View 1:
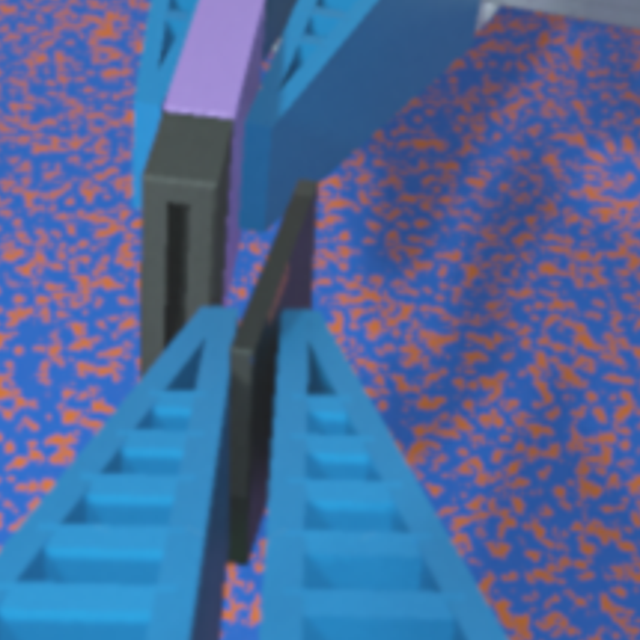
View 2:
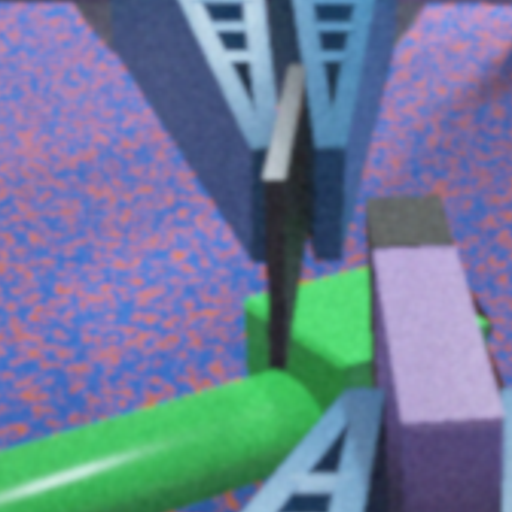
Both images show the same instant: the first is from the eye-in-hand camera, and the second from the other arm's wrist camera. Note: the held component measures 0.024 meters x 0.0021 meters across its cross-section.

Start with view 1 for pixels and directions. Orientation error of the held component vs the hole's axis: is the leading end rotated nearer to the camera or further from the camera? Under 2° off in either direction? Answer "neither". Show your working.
Leading end at (304, 278)
30 mm back along its center line: (243, 450)
If it were straight, that would be at (275, 478)
The difference has a component of 19.3 px nearer to the camera
At about 8.07 px/mm, that's 19.3 / 8.07 = 2.4 mm
Its tail end leans asin(2.4 / 30) = 5° that way, so its leading end points further from the camera
So: Further

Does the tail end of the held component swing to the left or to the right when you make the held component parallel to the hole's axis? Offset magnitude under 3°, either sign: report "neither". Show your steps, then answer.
Leading end at (304, 278)
30 mm back along its center line: (243, 450)
If it were straight, that would be at (275, 478)
The difference has a component of 37.7 px to the left
At about 11.26 px/mm, that's 37.7 / 11.26 = 3.3 mm
Its tail end leans asin(3.3 / 30) = 6° that way, so its leading end points to the right
So: Right

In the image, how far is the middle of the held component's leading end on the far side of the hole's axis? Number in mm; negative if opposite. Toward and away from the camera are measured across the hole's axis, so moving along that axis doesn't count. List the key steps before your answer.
View 1: leading end at (304, 278), hole at (175, 294)
View 2: leading end at (275, 279), hole at (404, 320)
Let g be the gap along the axis, d the offset away from view 1's camera, and s the offset to the right in view 1
s ≈ 13.2 mm
In view 1 it looks -5.0 mm out along the axis: 0.62 g + 0.78 d - 0.05 s = -5.0
In view 2 it looks 7.0 mm out along the axis: 0.45 g - 0.89 d + 0.04 s = 7.0
Solving: g = 1.3 mm, d = -6.6 mm
So: -6.6

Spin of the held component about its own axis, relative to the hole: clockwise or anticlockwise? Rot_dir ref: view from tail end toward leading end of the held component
Anticlockwise
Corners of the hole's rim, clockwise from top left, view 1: (166, 201), (189, 204), (183, 379), (162, 376)
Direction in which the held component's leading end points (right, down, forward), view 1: [0.14, -0.50, 0.85]
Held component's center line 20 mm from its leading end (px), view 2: (291, 196)
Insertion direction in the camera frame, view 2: [0.12, 0.46, -0.88]
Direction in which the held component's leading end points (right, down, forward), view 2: [0.02, 0.54, -0.84]
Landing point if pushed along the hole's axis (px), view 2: (275, 284)
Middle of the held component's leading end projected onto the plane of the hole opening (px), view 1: (305, 271)

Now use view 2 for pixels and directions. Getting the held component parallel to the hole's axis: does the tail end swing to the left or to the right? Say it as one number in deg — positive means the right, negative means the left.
-6
